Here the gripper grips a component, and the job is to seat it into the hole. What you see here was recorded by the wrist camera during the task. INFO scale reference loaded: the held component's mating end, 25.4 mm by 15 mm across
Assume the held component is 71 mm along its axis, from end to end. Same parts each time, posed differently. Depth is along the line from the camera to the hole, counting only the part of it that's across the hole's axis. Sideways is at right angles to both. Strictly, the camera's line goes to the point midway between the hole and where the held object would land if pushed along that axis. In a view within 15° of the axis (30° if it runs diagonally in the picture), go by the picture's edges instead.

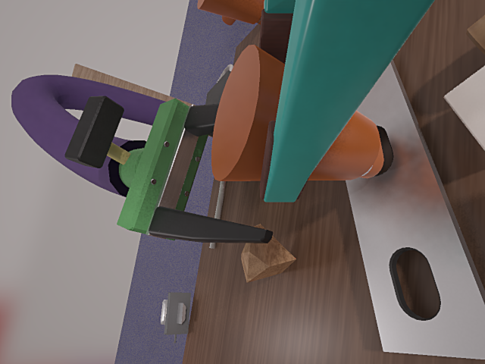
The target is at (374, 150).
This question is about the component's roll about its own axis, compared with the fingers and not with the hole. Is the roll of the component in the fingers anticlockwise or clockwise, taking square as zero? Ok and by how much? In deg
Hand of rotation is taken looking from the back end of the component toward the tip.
5° clockwise

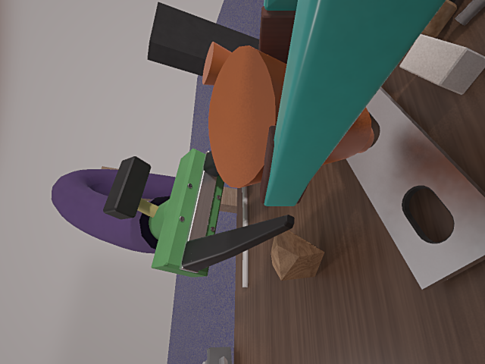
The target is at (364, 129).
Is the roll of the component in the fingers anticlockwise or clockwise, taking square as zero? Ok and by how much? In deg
0°

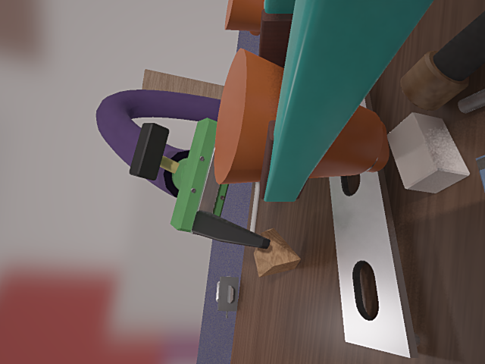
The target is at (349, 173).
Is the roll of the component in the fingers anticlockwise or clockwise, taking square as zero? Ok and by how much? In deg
9° clockwise

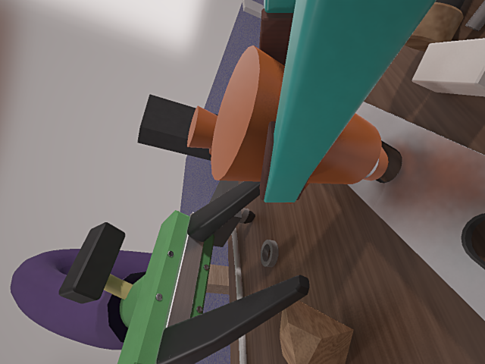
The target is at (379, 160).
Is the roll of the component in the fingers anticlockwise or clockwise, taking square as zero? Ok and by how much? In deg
16° anticlockwise

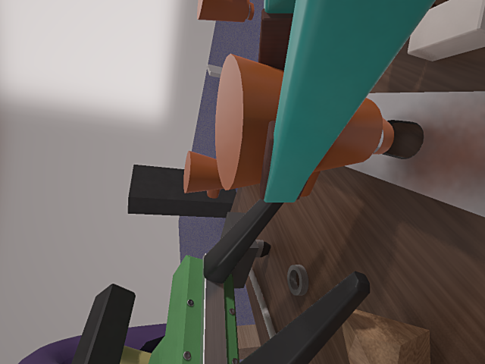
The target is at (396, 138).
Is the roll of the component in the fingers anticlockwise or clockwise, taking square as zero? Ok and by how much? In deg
22° anticlockwise

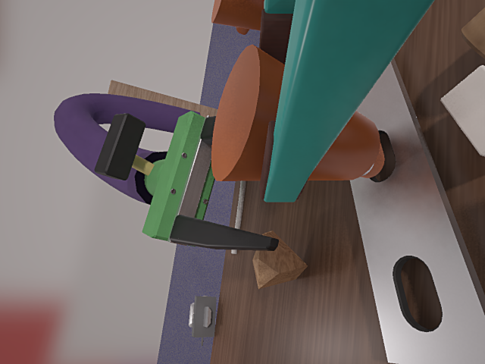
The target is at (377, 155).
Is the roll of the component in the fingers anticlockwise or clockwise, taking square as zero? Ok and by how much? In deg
0°

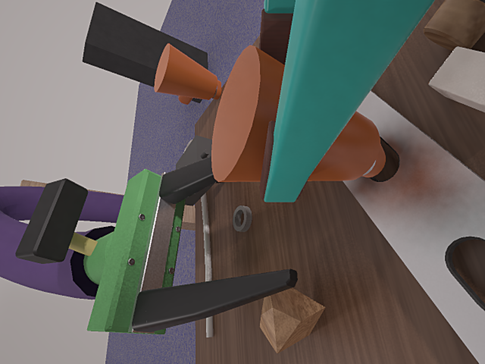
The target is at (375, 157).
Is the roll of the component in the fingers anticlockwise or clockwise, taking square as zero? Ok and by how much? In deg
7° anticlockwise

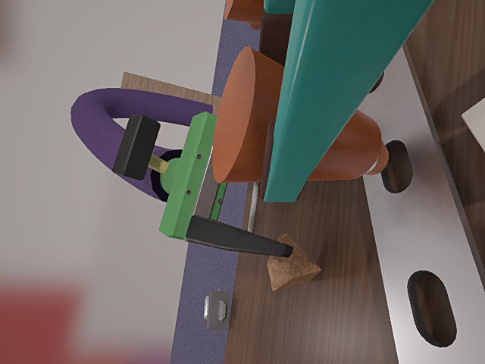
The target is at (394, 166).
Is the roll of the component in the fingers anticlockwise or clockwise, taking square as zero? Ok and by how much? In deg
10° anticlockwise
